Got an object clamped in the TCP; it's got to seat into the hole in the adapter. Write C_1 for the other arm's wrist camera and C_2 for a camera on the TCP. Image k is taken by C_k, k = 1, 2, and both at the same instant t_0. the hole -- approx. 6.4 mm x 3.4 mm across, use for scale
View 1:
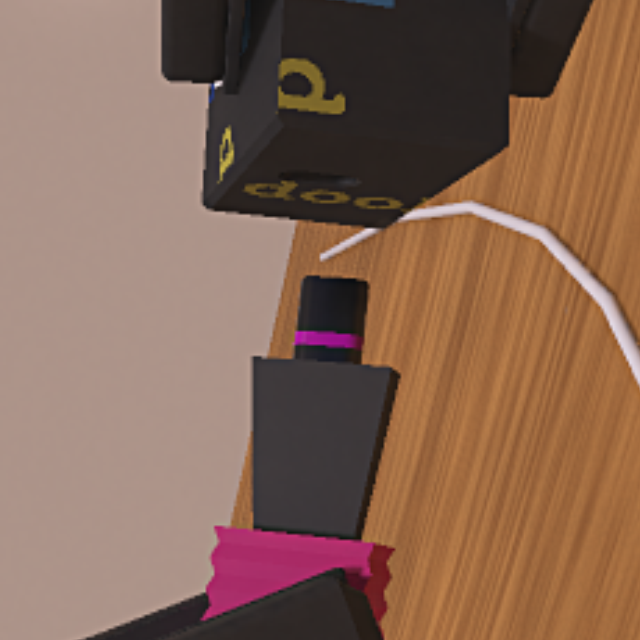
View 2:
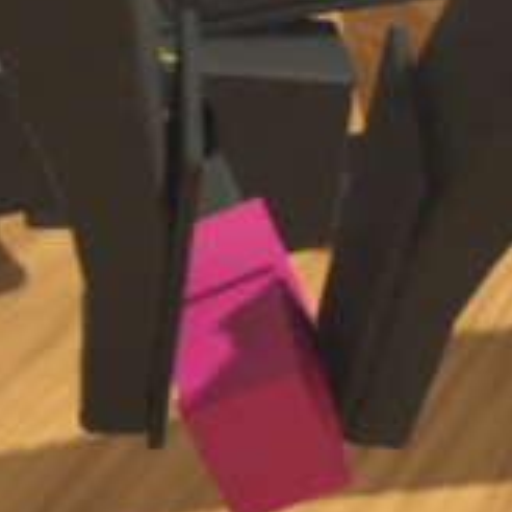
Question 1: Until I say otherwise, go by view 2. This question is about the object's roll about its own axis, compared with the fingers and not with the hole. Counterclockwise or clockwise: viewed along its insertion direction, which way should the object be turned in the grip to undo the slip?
It should be turned clockwise in the grip.

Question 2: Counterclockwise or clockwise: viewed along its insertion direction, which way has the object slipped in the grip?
It has slipped counterclockwise in the grip.

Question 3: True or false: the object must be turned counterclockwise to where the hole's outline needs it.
False

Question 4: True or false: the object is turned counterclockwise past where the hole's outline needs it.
True

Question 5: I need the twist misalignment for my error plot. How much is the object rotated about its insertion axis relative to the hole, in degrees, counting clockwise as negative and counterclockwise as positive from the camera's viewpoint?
28°

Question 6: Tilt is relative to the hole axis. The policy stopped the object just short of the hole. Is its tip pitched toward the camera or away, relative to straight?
Its tip is pitched away from the camera.

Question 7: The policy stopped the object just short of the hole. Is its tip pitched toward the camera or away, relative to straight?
Its tip is pitched away from the camera.

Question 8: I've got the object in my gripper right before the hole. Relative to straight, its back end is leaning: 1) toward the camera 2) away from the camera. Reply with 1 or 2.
1

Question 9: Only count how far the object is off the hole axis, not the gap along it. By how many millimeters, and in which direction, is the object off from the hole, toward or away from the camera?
1.7 mm away from the camera

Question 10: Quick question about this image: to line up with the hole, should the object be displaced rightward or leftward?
It should be displaced leftward.

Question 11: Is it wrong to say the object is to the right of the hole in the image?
No

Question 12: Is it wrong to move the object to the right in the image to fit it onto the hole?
Yes
